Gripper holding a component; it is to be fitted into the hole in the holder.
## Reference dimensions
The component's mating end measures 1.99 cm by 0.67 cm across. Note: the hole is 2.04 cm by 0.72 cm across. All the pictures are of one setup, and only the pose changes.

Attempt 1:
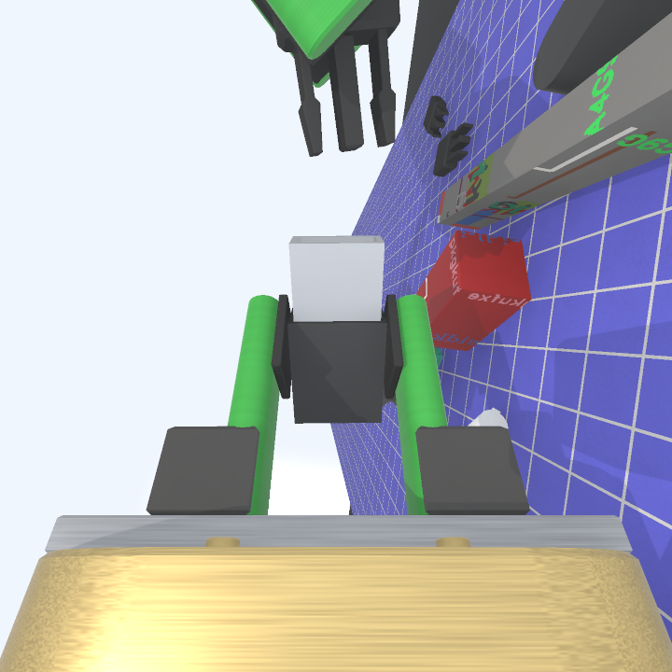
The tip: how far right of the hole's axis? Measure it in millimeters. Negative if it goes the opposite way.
3.5
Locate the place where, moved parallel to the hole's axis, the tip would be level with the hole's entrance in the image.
(350, 243)
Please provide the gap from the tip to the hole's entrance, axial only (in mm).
20.2

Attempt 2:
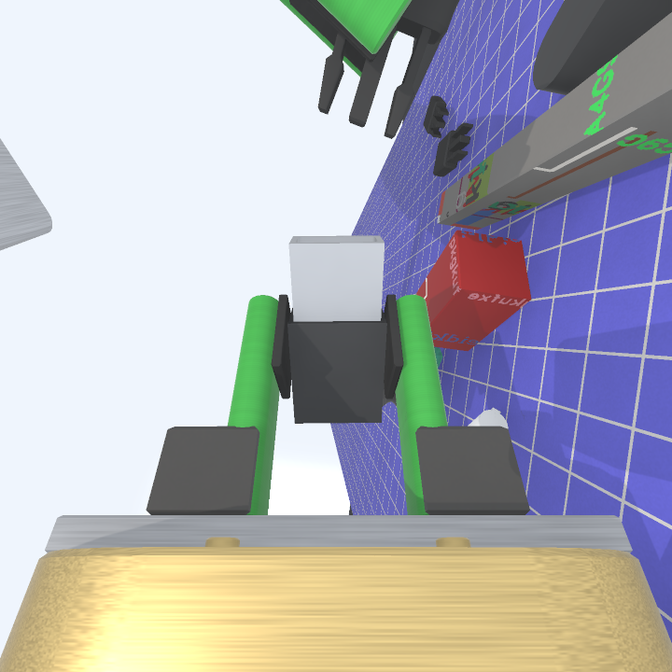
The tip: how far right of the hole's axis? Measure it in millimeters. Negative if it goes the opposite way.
4.7
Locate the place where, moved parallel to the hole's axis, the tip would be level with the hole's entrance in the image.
(354, 238)
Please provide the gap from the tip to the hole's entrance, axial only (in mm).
25.6

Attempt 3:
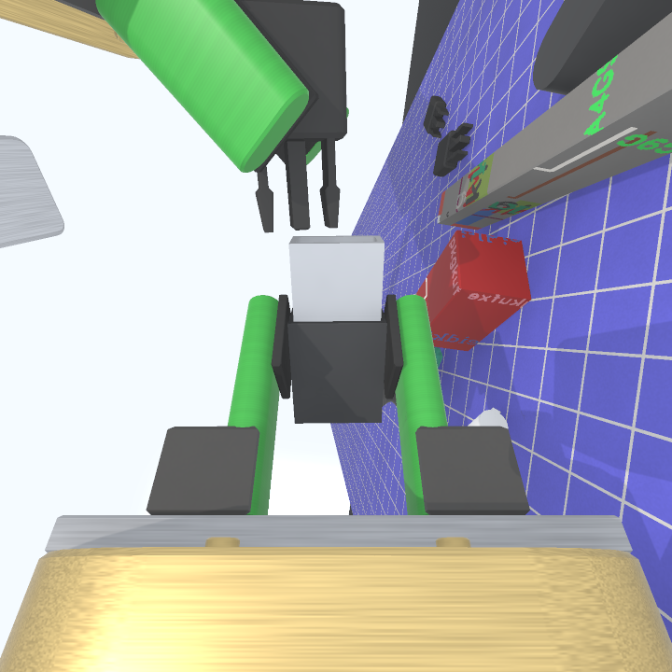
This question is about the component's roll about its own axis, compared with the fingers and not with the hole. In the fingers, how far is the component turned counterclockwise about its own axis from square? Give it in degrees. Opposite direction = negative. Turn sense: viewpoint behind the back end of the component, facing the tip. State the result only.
30
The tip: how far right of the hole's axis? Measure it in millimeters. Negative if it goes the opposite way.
-9.1
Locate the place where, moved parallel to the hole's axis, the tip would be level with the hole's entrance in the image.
(300, 240)
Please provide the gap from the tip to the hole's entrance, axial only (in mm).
2.8

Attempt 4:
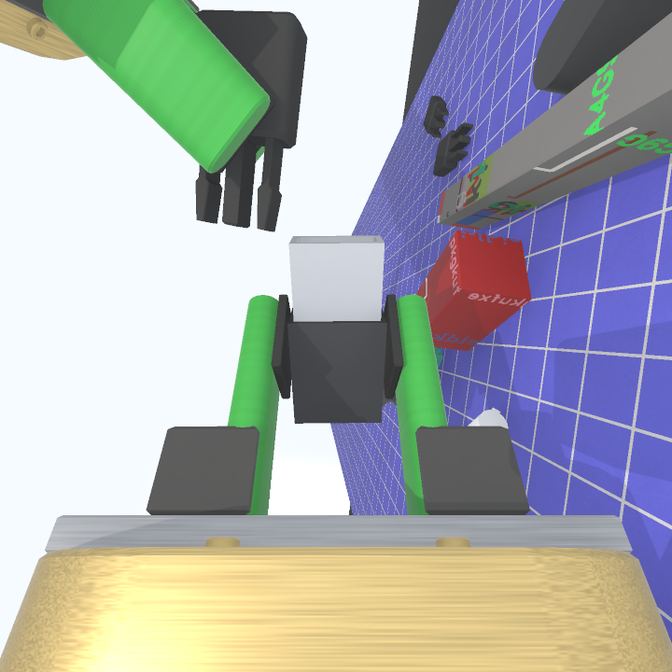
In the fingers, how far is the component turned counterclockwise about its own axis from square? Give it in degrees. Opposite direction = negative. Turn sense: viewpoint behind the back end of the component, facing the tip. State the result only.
-13
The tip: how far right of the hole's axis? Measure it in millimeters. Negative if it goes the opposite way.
-24.7
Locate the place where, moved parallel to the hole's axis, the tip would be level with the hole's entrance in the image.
(238, 241)
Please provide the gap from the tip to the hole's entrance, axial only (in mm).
3.8

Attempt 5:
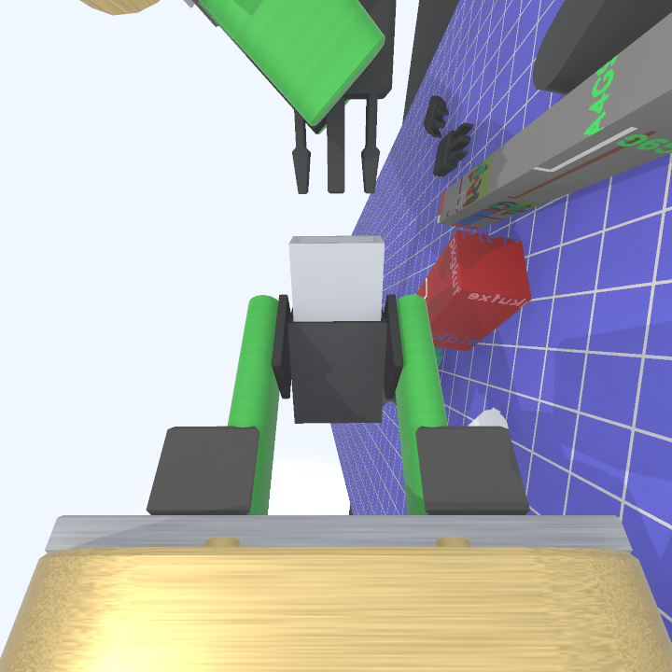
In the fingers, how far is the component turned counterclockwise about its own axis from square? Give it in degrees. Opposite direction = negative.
0
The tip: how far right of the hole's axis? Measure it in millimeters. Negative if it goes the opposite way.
0.0
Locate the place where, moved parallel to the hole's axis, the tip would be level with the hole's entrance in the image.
(336, 239)
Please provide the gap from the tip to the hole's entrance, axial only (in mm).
11.1

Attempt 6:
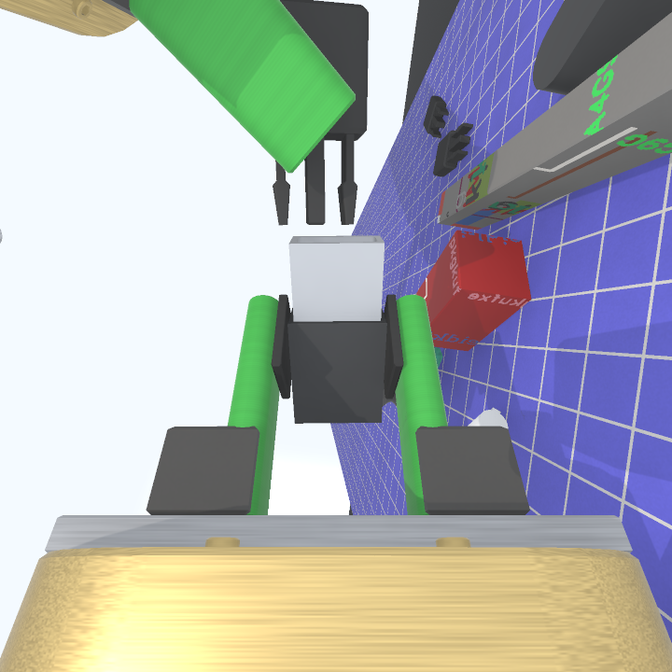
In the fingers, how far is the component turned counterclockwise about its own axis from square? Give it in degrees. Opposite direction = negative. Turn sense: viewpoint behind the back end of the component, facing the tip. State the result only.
9
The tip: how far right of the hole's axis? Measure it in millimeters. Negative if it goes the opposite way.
-5.2
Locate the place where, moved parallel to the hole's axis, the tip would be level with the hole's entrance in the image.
(316, 240)
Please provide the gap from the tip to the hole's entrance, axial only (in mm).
3.9
